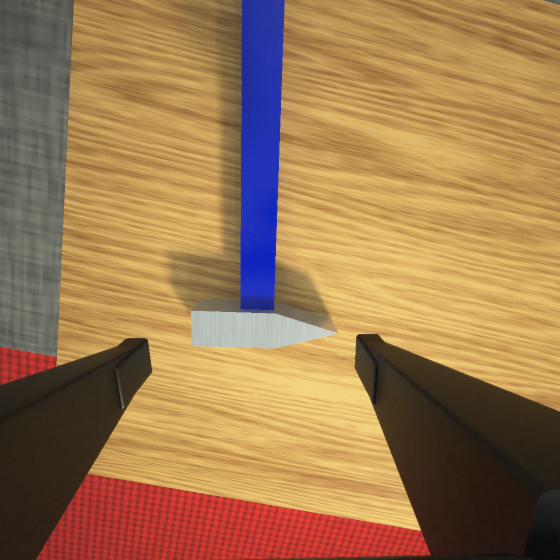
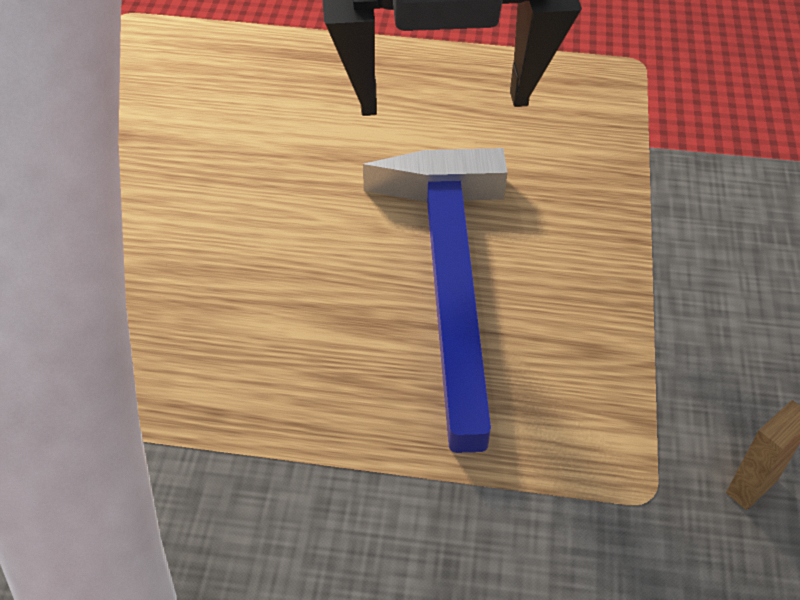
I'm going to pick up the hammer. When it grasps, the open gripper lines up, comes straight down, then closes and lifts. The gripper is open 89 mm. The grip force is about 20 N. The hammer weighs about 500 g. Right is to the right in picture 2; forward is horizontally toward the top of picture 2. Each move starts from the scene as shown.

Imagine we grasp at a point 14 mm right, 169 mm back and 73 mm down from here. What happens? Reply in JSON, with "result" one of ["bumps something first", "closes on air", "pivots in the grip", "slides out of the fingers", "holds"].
{"result": "closes on air"}

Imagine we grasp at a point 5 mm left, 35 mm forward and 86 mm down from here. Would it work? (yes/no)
no

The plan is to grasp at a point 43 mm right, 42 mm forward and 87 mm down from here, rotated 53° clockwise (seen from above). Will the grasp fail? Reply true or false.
true

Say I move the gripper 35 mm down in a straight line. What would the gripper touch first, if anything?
Nothing

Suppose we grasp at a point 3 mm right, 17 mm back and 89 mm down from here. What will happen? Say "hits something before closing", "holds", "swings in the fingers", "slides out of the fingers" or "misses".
holds

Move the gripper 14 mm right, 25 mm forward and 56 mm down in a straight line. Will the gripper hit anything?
No

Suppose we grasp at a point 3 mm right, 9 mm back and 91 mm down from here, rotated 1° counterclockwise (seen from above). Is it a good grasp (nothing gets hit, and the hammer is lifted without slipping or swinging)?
Yes.

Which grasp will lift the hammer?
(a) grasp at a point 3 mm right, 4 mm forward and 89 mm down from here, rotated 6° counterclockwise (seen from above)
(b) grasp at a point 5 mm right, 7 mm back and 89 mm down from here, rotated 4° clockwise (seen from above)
(b)

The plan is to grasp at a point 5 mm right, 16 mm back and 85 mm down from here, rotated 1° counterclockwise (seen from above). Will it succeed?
Yes.
